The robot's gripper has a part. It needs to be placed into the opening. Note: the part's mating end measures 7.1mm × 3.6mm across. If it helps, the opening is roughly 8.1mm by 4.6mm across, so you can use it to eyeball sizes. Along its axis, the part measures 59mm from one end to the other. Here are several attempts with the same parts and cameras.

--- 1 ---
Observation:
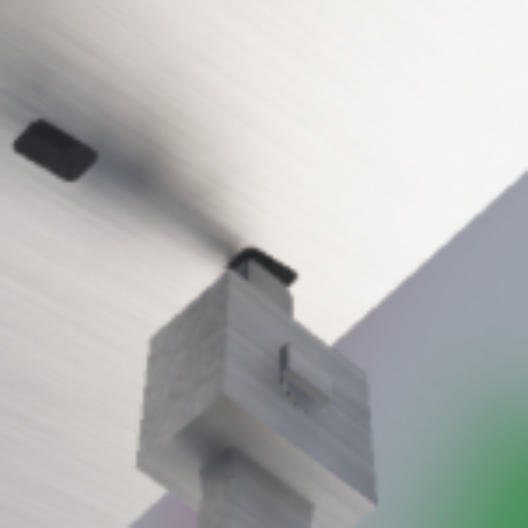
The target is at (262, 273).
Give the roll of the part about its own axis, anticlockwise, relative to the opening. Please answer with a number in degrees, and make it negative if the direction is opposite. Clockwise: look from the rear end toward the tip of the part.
0
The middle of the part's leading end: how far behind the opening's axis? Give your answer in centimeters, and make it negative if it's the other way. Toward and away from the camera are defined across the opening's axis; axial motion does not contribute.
0.00
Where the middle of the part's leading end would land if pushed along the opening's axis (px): (258, 274)

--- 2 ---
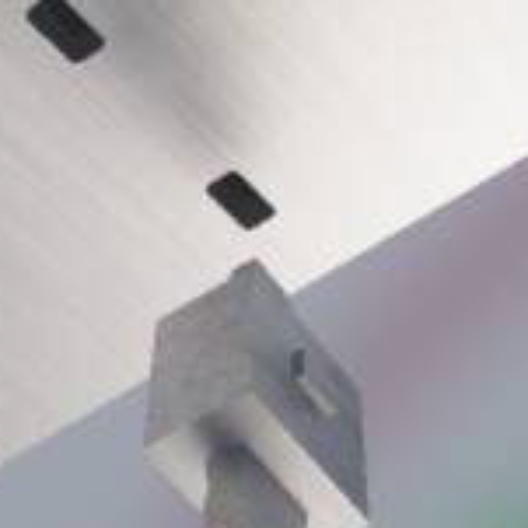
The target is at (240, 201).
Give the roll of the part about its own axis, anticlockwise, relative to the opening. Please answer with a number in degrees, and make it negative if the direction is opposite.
-3
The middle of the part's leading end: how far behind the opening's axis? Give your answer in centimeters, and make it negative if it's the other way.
0.33
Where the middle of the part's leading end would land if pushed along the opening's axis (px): (257, 224)

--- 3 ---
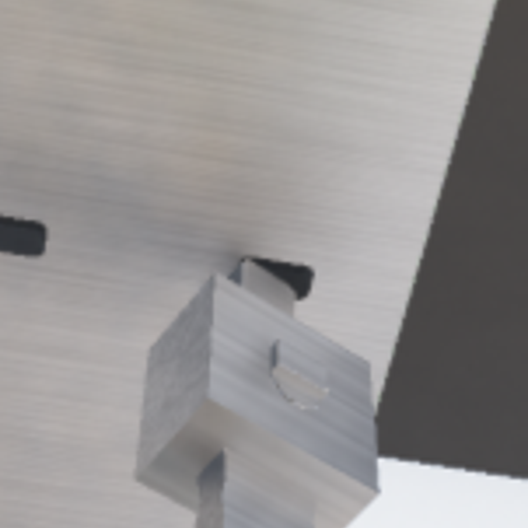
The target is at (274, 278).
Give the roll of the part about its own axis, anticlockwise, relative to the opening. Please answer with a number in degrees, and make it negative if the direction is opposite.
-25
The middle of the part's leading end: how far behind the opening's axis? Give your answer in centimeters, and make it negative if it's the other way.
-0.02
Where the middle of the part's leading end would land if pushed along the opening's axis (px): (260, 277)

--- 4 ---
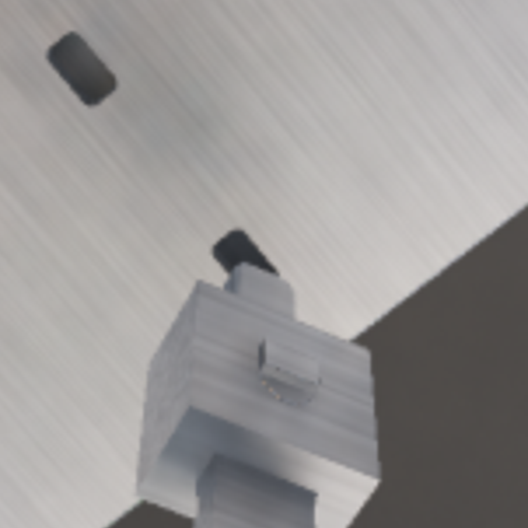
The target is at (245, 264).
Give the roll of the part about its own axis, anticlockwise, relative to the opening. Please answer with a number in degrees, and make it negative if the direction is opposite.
25
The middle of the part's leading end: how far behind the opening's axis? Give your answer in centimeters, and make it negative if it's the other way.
-0.11
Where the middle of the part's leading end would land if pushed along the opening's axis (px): (257, 254)

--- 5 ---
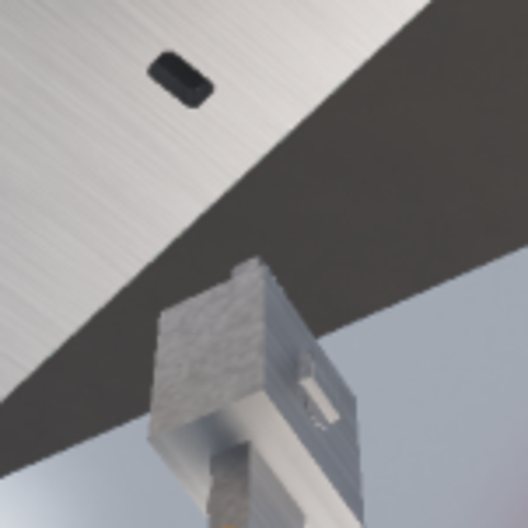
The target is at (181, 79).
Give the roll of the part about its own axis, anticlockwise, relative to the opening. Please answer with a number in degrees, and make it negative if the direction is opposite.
-17
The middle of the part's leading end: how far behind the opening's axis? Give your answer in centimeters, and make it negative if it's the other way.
0.81
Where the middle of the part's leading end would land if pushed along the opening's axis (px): (254, 139)

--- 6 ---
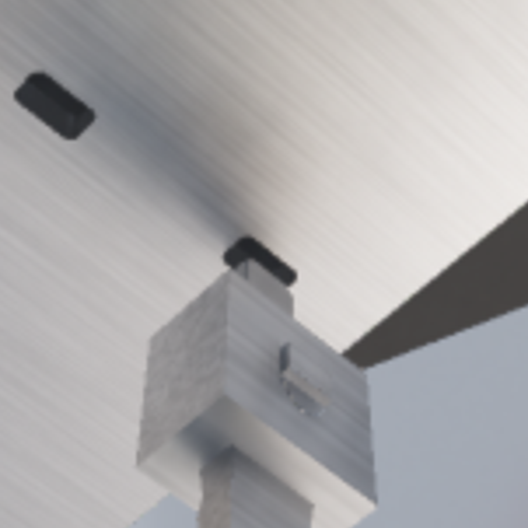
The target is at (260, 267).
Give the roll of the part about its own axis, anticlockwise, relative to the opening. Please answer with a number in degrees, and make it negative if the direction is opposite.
0
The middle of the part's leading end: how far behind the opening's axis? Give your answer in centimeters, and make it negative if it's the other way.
0.00
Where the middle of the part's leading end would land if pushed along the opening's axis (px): (260, 267)

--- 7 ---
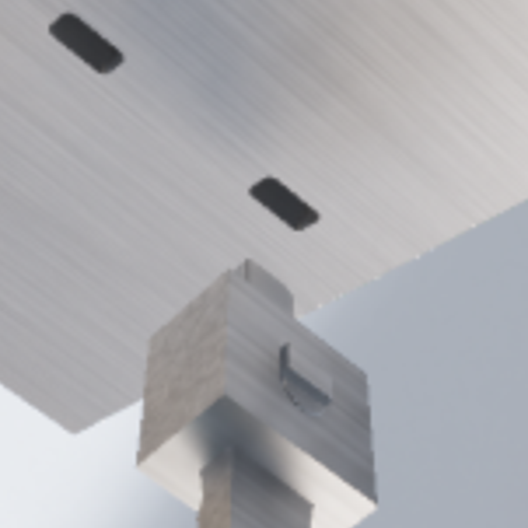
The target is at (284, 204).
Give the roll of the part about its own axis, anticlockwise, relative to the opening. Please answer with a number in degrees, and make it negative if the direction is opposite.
0
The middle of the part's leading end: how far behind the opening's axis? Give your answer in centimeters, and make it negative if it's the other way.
0.03
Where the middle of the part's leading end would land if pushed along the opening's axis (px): (284, 206)

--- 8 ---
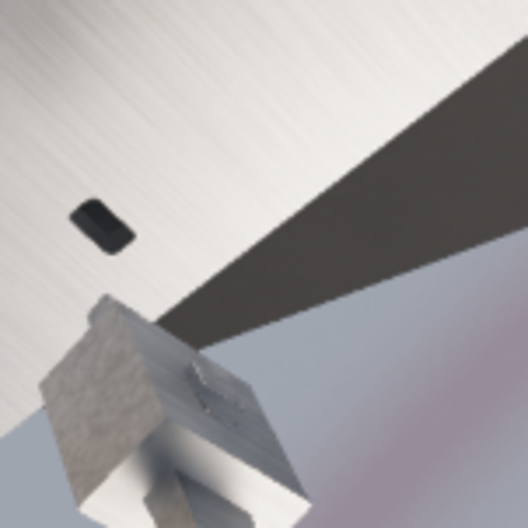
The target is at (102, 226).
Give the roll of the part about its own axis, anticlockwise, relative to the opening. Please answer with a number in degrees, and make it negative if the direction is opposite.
6
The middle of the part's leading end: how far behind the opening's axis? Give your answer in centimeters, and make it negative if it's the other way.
-0.24
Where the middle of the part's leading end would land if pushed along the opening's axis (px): (107, 208)
